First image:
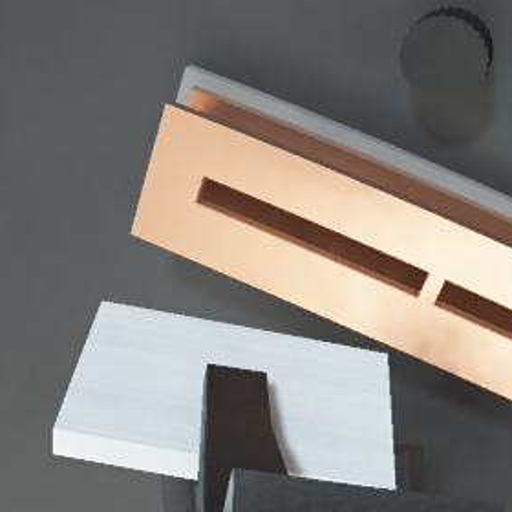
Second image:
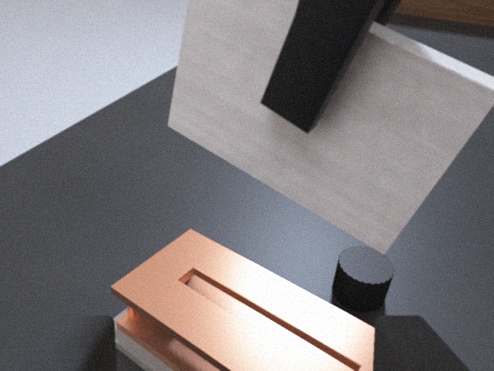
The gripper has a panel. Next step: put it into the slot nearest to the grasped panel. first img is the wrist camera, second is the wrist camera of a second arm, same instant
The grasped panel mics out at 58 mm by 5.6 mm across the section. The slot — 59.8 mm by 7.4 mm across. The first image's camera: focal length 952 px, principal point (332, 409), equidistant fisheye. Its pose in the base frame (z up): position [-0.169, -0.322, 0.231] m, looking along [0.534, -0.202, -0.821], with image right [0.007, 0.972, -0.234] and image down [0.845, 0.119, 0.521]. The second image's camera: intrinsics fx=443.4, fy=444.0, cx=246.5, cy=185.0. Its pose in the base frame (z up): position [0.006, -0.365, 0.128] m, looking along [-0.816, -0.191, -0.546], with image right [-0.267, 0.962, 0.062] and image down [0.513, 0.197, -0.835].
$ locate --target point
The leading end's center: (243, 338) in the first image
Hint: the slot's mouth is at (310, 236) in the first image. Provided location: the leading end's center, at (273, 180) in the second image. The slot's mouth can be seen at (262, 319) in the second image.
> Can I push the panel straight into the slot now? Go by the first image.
Not yet. Swing the panel's rear end 13° left and 6° up in the image, pivoting on its leading end. Turn it 6° clockwise, as seen from its rear end. Move the panel 0.8 mm right and 2.2 mm up in the image. Then guide it straight in.
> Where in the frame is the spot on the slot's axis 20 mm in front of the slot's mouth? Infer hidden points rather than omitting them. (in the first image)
(287, 268)
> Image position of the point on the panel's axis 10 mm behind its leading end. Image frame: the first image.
(238, 367)
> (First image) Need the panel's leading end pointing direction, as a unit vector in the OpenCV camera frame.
[0.01, -0.62, 0.79]
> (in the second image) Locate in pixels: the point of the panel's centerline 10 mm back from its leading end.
(287, 147)
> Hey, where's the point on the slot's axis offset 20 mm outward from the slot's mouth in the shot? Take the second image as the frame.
(268, 269)
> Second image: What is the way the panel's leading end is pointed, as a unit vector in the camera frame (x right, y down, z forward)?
[-0.25, 0.71, 0.65]
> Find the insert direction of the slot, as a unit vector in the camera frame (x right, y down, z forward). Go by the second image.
[-0.06, 0.84, 0.55]
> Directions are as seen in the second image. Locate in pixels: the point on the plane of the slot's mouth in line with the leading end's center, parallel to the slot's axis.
(257, 324)
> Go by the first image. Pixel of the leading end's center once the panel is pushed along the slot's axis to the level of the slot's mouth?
(307, 244)
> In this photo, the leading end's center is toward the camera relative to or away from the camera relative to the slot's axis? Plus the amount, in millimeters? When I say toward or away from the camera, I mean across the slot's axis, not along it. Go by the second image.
Toward, 2.0 mm
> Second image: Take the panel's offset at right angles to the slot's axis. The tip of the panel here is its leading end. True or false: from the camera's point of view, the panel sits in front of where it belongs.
True
